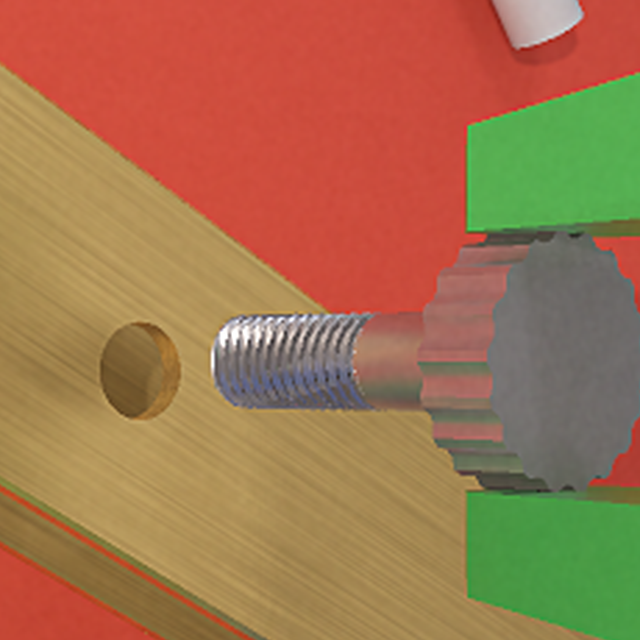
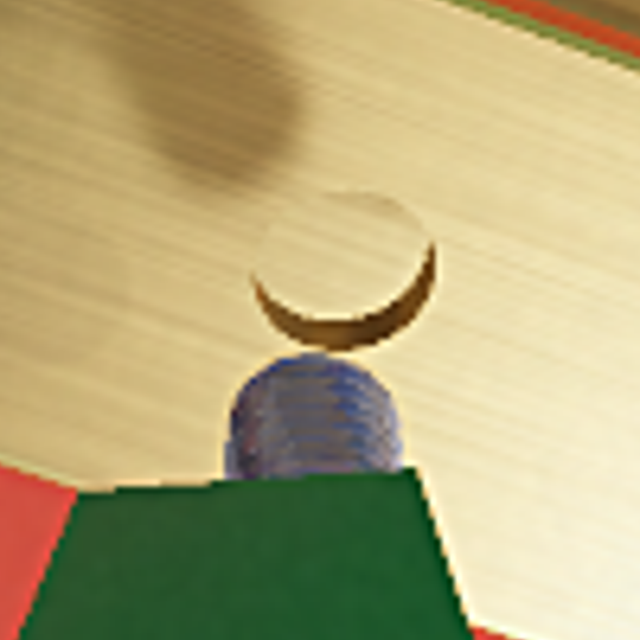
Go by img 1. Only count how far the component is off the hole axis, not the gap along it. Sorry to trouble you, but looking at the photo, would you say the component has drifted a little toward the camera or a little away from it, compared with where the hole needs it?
away
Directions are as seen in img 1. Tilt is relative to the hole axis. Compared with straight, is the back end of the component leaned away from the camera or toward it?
Away from the camera
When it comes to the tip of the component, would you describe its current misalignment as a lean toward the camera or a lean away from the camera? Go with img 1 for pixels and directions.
Toward
